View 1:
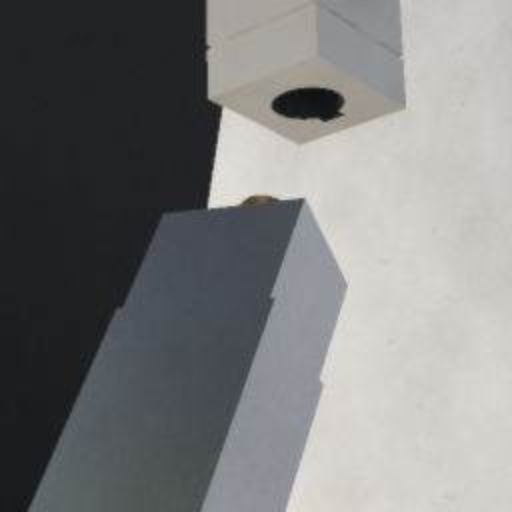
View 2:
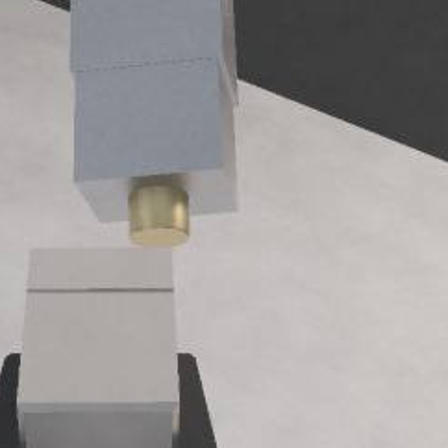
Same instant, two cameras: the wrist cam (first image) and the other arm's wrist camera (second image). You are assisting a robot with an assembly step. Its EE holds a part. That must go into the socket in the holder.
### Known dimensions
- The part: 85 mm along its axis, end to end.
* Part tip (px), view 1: (267, 216)
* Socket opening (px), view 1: (307, 103)
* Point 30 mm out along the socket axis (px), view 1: (316, 331)
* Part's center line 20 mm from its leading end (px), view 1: (224, 334)
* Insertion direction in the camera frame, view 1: [0.00, -0.97, 0.26]
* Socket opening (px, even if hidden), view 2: (102, 306)
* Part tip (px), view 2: (159, 238)
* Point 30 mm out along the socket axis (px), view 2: (104, 154)
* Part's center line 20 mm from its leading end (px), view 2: (156, 102)
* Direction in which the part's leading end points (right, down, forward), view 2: [0.01, 0.90, -0.45]
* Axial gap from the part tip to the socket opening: 13 mm
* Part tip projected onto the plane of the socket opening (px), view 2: (161, 310)
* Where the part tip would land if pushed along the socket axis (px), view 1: (265, 122)

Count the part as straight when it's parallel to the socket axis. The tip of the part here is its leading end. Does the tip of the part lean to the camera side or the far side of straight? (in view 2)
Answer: It leans to the far side, by 28°.

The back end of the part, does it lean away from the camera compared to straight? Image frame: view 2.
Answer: No

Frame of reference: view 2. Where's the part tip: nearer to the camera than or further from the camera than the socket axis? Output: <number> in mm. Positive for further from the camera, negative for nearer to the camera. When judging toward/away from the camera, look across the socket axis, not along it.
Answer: 1

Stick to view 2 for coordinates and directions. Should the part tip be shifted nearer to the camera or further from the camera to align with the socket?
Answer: Nearer

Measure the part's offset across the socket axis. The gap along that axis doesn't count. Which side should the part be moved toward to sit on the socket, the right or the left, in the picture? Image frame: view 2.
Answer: left

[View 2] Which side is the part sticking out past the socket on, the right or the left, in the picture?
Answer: right

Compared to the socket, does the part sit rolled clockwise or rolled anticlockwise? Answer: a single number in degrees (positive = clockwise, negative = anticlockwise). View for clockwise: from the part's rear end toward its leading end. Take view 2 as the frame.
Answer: 12

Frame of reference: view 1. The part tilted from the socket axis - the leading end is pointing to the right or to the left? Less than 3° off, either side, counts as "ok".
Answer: Right

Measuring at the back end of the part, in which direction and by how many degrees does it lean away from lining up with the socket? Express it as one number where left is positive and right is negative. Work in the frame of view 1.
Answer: +16°
